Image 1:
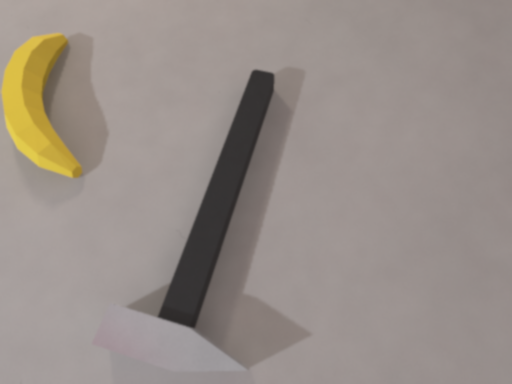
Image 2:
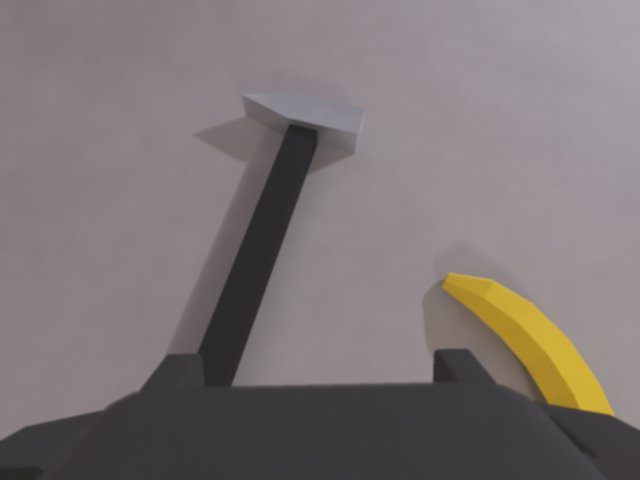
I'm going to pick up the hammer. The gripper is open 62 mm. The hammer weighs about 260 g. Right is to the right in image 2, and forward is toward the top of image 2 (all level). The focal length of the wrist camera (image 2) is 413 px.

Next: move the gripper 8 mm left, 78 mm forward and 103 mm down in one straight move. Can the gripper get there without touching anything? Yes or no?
No
